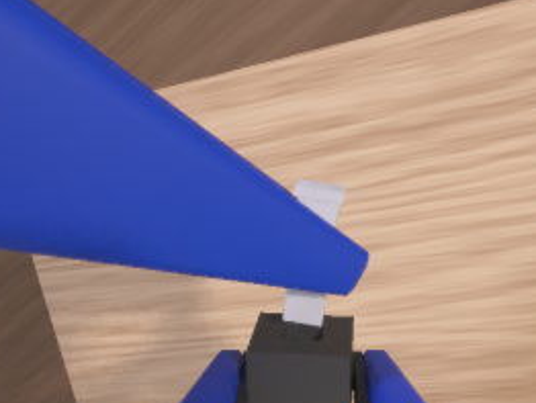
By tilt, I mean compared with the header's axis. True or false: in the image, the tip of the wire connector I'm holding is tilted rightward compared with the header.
False

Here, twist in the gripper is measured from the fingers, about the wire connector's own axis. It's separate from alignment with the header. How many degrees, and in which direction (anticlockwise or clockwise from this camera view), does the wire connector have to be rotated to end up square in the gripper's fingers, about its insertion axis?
30°, anticlockwise

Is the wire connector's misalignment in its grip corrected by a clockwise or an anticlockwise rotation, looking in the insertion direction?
Anticlockwise
